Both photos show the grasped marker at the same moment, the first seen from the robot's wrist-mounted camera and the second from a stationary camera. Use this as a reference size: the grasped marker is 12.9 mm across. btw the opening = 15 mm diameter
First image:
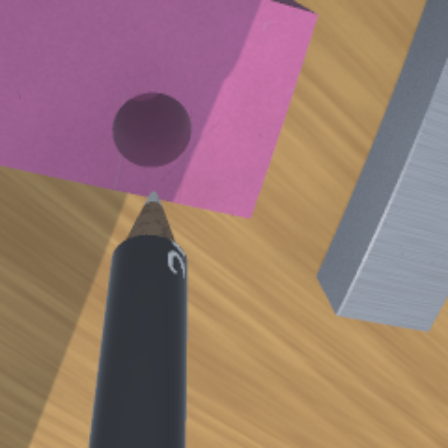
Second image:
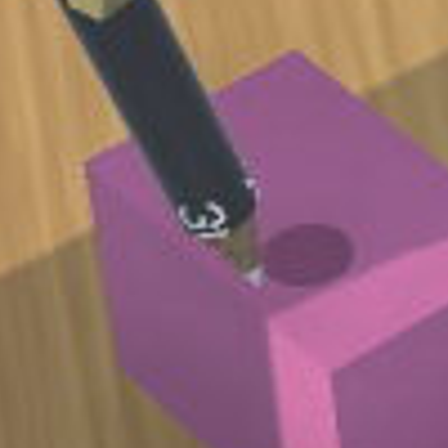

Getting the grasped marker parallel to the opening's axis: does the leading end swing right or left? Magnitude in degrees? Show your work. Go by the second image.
Leading end at [258, 282]
50 mm back along its center line: [145, 70]
If it were straight, that would be at [223, 30]
The difference has a component of 82.7 px left
At about 6.86 px/mm, that's 82.7 / 6.86 = 12.1 mm
Its rear end leans asin(12.1 / 50) = 14° that way, so its leading end points right
Answer: left, 14°

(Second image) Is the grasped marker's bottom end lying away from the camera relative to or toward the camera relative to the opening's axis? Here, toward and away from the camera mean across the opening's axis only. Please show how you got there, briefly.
The second image: leading end at [258, 282], opening at [307, 254]
The first image: leading end at [153, 194], opening at [152, 130]
Let g be the gap along the axis, d the offset away from the second image's camera, and s the offset to the right in the second image
s ≈ -8.1 mm
In the second image it looks -3.2 mm out along the axis: 0.75 g + 0.66 d + 0.01 s = -3.2
In the first image it looks 11.9 mm out along the axis: 0.34 g - 0.78 d - 0.52 s = 11.9
Solving: g = 3.3 mm, d = -8.4 mm
Answer: toward

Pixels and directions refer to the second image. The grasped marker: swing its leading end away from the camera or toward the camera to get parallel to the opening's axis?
toward
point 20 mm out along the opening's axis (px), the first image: [160, 171]
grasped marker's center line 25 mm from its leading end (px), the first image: [147, 289]
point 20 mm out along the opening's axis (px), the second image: [295, 158]
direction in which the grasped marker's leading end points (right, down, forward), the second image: [0.27, 0.66, 0.70]
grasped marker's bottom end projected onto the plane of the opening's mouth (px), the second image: [260, 297]
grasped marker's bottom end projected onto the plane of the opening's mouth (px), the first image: [152, 187]
